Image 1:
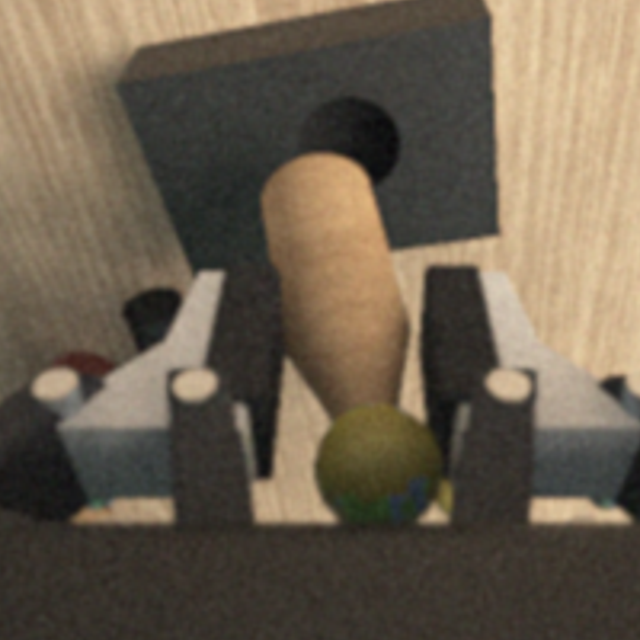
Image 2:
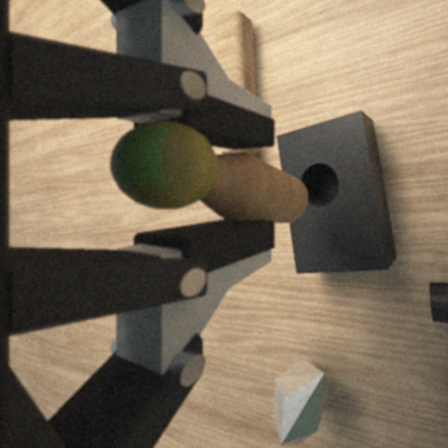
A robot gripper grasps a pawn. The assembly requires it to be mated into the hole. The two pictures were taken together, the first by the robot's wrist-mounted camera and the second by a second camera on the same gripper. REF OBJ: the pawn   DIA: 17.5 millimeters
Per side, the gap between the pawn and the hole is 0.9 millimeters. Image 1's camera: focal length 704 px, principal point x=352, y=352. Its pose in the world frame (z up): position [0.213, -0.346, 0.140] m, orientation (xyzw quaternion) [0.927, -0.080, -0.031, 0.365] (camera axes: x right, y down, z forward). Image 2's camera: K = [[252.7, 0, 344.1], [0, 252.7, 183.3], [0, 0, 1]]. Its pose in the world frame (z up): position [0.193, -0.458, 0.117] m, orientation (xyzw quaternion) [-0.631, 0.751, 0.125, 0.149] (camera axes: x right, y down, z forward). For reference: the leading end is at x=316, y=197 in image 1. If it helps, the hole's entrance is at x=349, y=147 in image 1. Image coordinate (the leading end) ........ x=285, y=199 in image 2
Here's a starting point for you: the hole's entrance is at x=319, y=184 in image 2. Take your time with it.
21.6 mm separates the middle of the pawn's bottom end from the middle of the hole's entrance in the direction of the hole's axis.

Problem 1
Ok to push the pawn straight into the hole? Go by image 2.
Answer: No. Tilt the pawn's back end 10 degrees down in the image and 11 degrees away from the camera, pivoting on its leading end. Shift the pawn 0.0052 m up in the image and 0.0025 m toward the camera. Then guide it straight in.
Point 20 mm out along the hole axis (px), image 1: x=349, y=203
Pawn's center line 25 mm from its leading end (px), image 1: x=343, y=315
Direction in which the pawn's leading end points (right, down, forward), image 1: [-0.18, -0.79, 0.58]
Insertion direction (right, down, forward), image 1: [0.00, -0.68, 0.73]
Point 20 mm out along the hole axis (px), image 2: x=293, y=184
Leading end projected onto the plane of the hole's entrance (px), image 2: x=314, y=196
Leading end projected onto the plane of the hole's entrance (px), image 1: x=320, y=136
